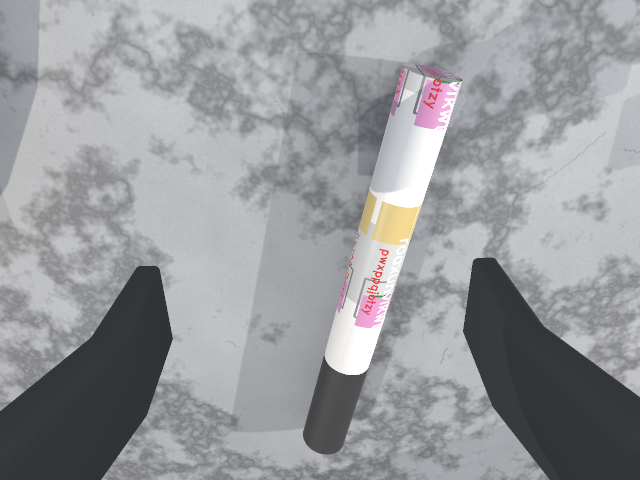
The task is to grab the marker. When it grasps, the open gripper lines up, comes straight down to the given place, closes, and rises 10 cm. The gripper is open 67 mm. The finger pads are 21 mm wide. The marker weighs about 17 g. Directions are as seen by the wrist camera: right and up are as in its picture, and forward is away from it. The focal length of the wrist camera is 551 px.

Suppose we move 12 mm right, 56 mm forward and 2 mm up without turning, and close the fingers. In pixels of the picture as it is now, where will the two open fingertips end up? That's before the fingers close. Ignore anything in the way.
(251, 279) and (458, 274)

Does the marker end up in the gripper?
Yes.

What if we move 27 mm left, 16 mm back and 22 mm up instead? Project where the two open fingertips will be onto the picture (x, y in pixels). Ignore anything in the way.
(5, 199) and (352, 191)
